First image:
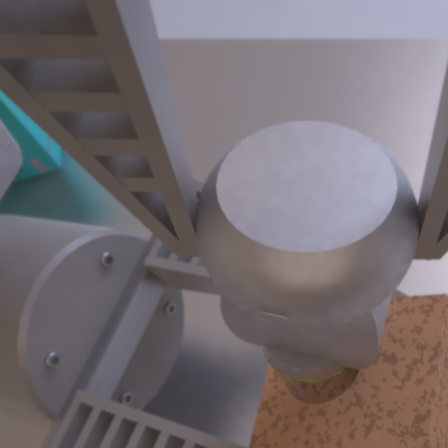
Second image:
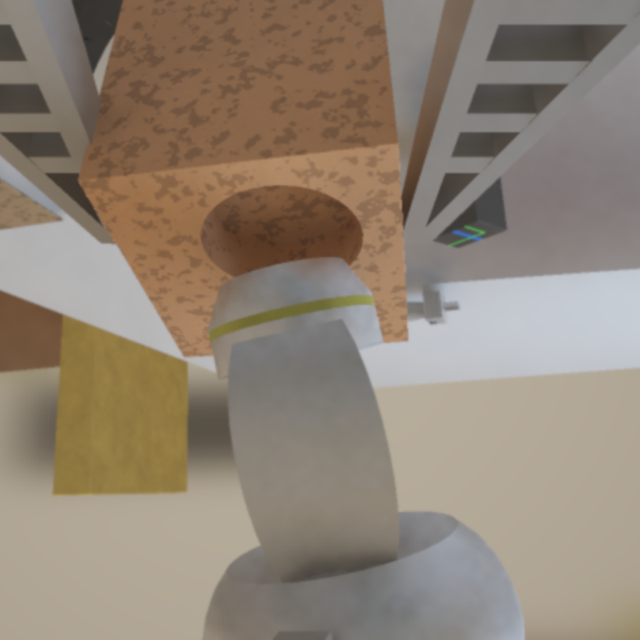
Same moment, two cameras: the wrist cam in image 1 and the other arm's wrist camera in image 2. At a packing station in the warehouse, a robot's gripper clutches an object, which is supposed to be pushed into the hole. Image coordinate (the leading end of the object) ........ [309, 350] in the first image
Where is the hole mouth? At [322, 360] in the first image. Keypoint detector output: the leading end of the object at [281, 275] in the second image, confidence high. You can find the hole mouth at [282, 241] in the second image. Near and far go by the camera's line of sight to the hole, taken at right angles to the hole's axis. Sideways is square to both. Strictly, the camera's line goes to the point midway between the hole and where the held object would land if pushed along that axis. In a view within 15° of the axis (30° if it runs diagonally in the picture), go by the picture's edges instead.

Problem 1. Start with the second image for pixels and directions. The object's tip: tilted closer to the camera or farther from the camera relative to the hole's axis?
closer
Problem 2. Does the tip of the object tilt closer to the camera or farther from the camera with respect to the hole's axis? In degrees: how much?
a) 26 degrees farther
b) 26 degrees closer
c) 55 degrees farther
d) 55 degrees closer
b
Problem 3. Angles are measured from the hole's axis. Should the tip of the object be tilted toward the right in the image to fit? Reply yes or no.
yes
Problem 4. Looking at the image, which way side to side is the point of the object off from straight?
Left
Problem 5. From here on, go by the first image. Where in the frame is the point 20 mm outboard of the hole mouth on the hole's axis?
[277, 324]
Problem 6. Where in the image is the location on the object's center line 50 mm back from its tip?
[307, 201]
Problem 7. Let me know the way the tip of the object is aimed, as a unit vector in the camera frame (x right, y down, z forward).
[0.00, 0.55, 0.83]
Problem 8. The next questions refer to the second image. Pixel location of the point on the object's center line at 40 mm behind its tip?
[351, 589]
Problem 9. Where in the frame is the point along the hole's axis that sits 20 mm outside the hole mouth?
[278, 372]
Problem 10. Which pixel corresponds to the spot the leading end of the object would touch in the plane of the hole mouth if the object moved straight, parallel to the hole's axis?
[282, 240]
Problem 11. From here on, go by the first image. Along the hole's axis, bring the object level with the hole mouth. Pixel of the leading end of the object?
[321, 360]
